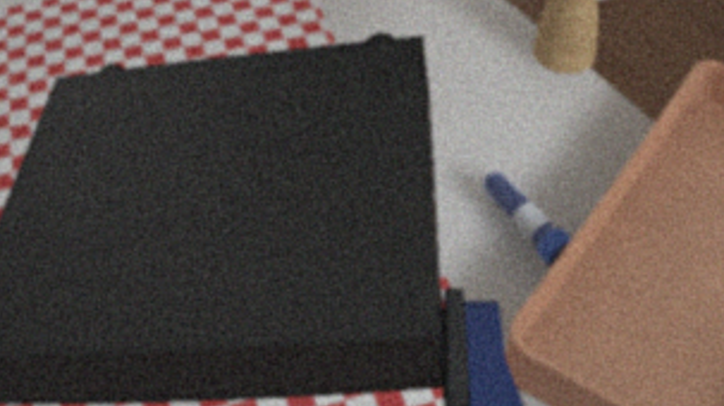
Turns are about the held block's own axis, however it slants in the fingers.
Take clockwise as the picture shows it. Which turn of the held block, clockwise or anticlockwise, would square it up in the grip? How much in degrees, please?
clockwise, 7°
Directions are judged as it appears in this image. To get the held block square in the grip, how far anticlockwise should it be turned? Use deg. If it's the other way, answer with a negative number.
-7
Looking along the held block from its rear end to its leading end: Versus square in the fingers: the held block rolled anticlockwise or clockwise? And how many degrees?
anticlockwise, 7°
